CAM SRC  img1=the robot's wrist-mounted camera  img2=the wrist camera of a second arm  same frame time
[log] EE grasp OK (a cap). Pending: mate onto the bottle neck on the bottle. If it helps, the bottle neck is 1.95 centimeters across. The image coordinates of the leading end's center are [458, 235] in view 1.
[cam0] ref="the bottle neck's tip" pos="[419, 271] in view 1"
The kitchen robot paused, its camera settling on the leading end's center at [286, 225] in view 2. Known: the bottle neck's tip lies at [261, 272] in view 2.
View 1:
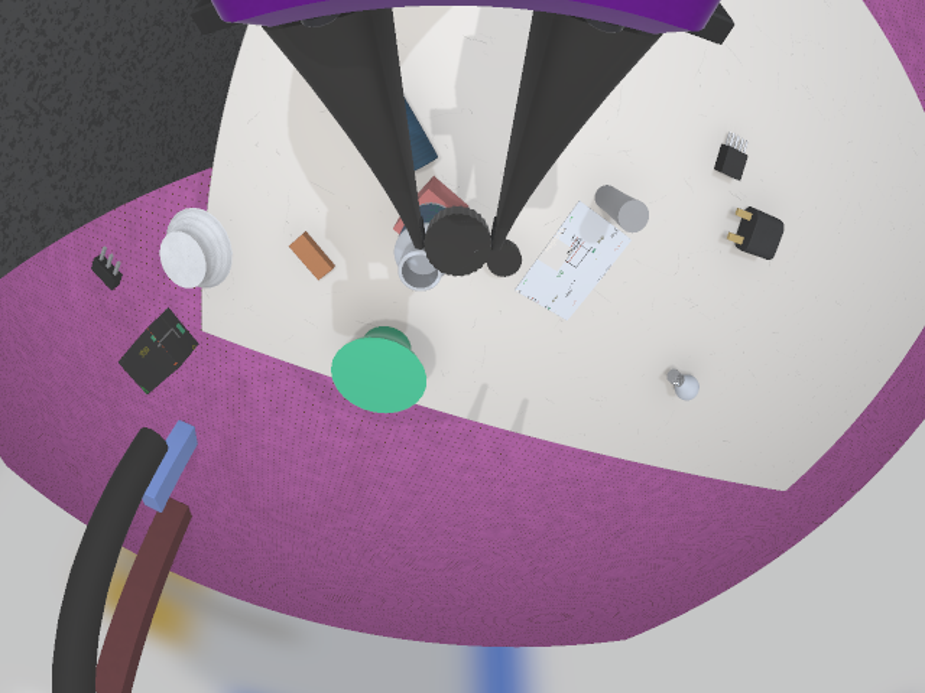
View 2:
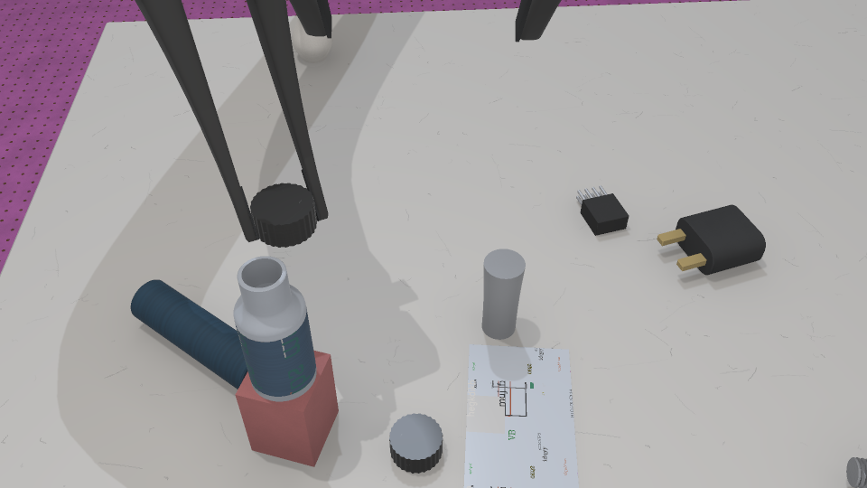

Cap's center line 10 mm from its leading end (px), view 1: [457, 243]
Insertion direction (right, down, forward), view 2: [0.00, 0.71, 0.71]
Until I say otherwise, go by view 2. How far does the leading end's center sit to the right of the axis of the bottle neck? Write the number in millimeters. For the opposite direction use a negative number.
13.0
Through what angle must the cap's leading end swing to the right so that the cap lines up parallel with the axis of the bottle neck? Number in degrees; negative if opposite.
0.2
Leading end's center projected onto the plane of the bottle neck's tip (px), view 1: [458, 233]
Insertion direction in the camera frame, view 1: [0.00, -0.57, 0.82]
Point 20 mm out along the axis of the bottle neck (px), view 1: [415, 292]
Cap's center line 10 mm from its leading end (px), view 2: [282, 207]
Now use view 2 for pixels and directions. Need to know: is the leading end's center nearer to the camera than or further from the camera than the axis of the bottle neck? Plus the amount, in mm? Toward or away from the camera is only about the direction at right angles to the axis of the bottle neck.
20.5 mm further
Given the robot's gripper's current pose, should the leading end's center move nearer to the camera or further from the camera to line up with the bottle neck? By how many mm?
20.5 mm nearer
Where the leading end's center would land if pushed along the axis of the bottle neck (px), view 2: [287, 232]
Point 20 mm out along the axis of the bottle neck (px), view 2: [254, 236]
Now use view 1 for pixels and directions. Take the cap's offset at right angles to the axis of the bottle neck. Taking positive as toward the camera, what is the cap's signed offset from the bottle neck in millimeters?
+20.1 mm
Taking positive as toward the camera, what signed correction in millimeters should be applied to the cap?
-20.1 mm
